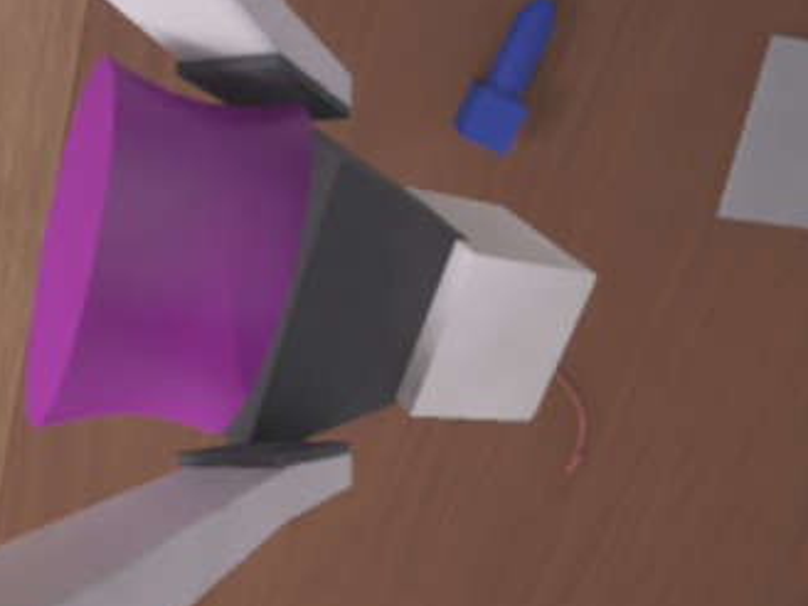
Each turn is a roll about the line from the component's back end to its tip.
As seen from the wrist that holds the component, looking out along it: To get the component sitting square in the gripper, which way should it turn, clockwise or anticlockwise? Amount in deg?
31° anticlockwise
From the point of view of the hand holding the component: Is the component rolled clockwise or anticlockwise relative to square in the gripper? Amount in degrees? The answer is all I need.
31° clockwise
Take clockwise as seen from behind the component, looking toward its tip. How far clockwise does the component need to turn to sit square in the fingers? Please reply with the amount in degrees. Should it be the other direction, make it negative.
-31
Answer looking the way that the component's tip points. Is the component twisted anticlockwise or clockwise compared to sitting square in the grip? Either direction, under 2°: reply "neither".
clockwise
